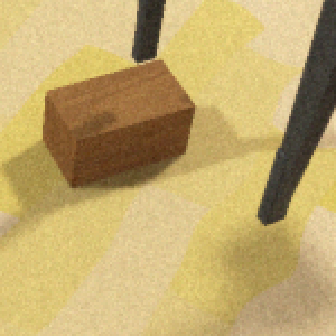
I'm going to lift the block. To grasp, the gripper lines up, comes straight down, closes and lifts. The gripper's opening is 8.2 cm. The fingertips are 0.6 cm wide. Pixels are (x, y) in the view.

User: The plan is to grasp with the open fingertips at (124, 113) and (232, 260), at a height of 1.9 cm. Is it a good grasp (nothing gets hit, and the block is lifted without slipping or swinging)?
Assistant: No.
